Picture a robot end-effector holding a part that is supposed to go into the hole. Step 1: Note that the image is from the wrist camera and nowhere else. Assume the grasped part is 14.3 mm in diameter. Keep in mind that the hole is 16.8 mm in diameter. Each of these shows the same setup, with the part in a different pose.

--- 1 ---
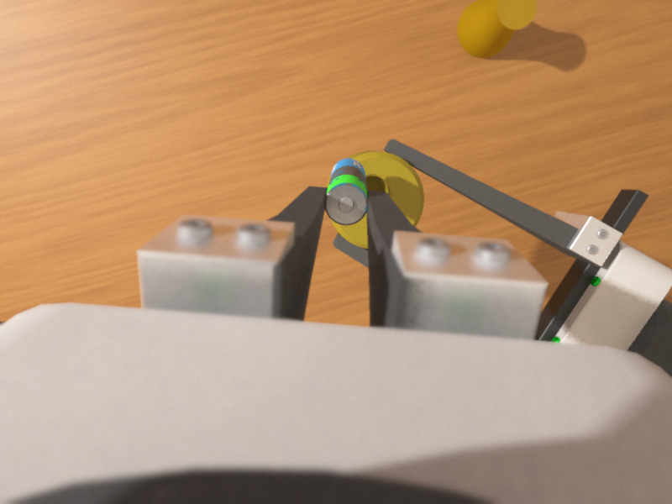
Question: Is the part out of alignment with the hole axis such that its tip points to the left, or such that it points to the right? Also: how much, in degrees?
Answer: right, 8°
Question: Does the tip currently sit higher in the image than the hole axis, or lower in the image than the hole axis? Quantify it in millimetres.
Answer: higher, 10.0 mm
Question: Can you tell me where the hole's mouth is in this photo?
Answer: (372, 194)

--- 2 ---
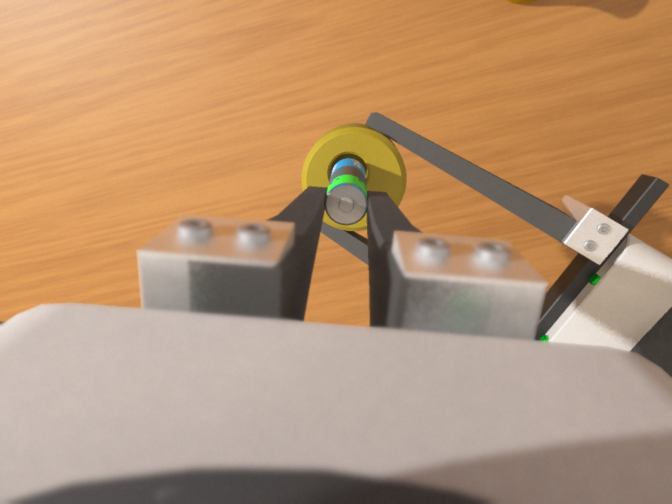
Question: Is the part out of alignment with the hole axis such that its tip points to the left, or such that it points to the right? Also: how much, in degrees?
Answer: 0°
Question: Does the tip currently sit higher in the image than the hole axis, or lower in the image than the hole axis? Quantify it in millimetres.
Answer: 0.0 mm
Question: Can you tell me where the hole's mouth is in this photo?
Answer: (348, 173)

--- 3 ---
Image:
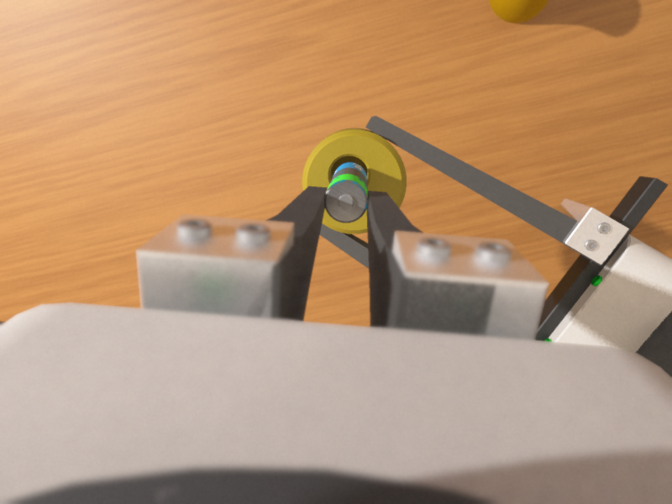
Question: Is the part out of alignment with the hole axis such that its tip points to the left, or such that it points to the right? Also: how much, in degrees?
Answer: right, 1°
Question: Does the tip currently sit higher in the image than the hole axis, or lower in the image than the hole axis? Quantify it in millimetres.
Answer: lower, 0.9 mm
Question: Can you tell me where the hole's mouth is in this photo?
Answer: (349, 175)

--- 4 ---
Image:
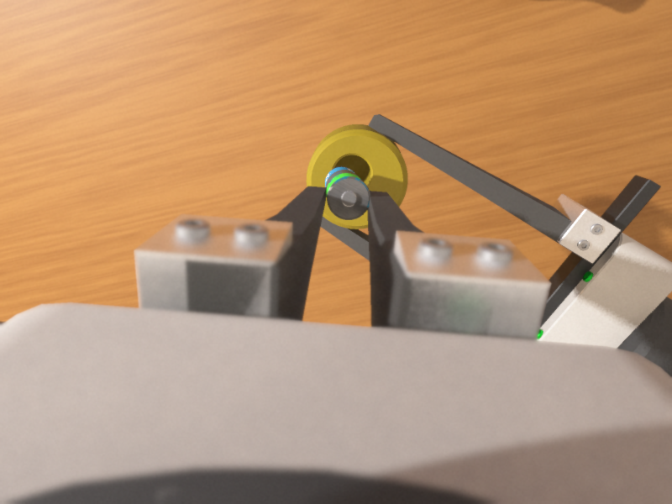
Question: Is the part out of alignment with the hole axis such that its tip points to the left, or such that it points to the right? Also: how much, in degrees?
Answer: left, 4°
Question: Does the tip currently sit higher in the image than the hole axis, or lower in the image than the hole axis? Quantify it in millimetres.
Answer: lower, 1.7 mm
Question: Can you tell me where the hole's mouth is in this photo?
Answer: (352, 174)

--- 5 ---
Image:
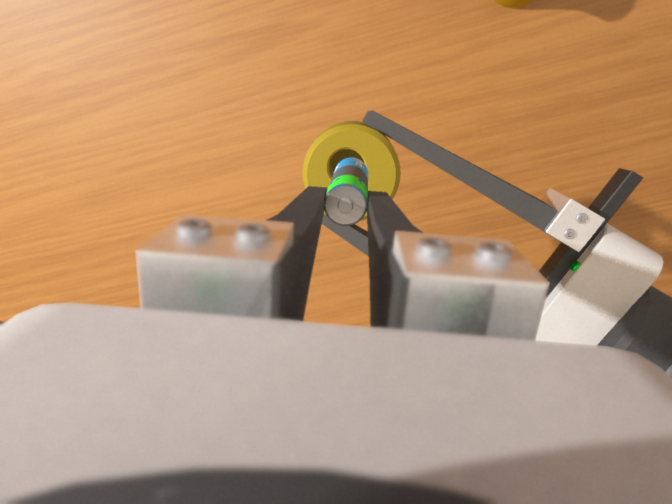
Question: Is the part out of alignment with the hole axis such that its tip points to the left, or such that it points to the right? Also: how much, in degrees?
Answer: right, 2°
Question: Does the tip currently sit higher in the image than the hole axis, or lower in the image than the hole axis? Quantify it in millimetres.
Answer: higher, 0.6 mm
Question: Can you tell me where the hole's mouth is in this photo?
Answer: (346, 167)

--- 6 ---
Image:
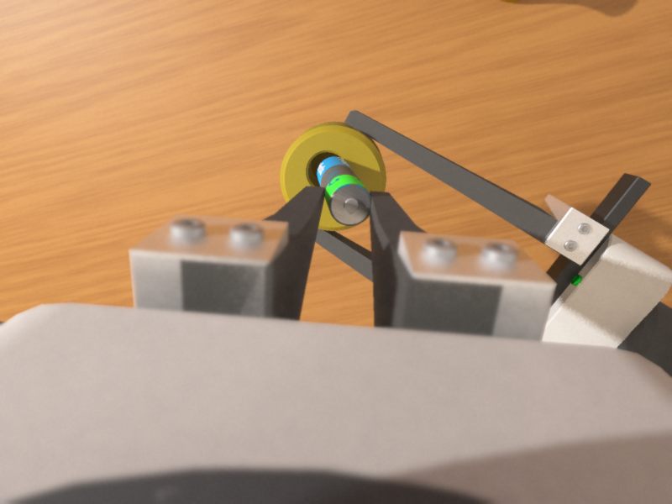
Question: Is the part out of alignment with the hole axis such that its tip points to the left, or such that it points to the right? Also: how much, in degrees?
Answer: left, 9°
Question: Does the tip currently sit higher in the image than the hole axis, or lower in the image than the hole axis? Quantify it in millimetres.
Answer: lower, 0.2 mm
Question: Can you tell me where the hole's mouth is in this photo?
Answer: (327, 172)

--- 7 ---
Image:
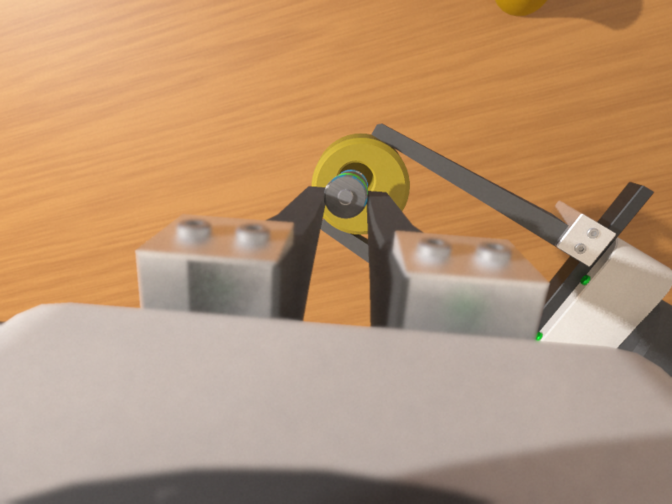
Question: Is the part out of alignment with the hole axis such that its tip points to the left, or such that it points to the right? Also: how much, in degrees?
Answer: right, 2°
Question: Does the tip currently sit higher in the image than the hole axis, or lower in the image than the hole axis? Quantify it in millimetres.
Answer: higher, 1.0 mm
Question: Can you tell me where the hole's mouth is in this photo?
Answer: (355, 180)

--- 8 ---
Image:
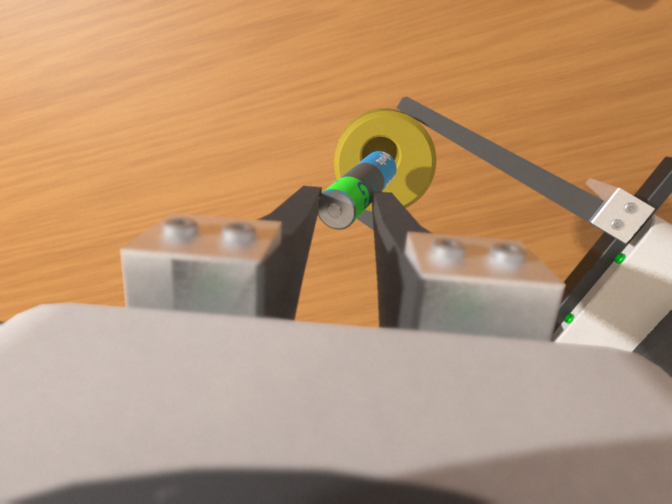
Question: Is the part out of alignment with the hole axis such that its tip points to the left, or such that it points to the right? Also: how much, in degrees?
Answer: right, 20°
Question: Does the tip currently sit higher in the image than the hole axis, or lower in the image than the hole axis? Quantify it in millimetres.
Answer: lower, 2.5 mm
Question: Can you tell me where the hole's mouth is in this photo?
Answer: (380, 156)
